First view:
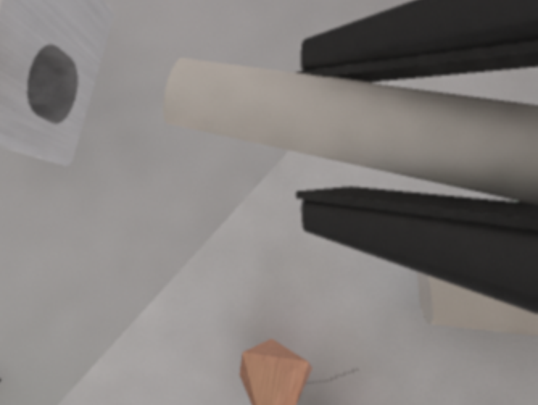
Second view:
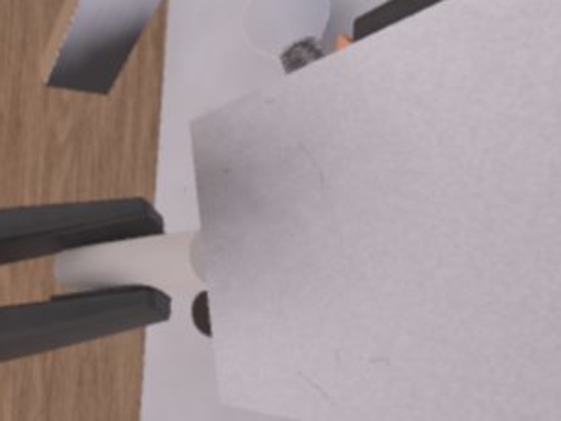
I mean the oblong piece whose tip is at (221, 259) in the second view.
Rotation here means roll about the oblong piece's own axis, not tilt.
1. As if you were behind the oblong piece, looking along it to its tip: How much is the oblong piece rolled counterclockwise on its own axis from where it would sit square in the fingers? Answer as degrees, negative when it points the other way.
1
